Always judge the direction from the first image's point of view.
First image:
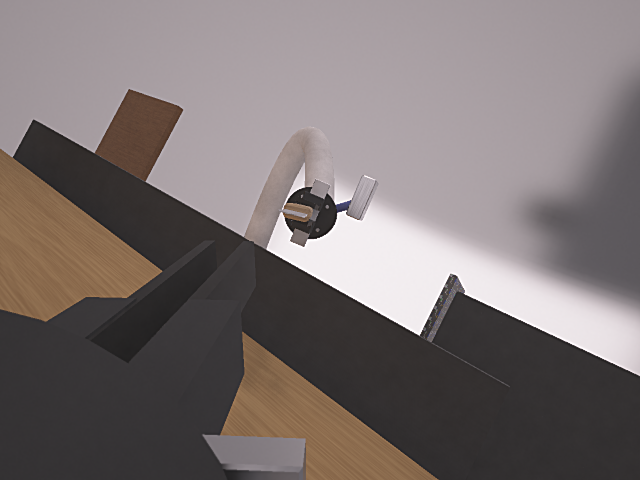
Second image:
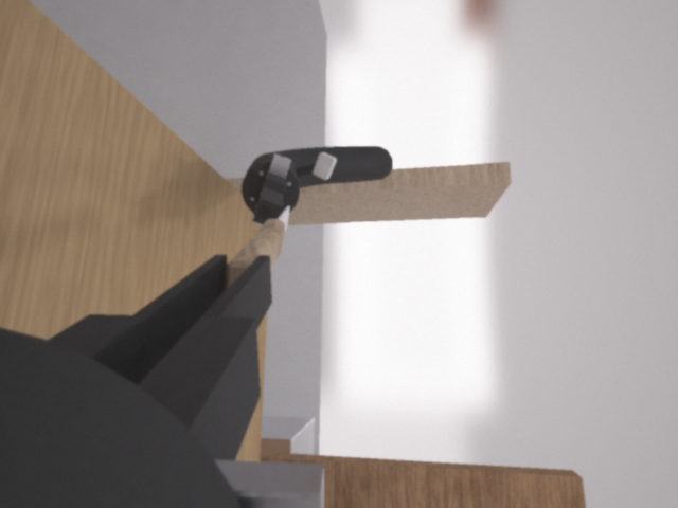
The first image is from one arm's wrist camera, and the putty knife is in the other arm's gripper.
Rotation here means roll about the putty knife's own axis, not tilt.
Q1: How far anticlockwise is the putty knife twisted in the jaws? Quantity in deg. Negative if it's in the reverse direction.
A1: 9.8
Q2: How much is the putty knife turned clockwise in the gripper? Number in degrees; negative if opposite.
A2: -9.8
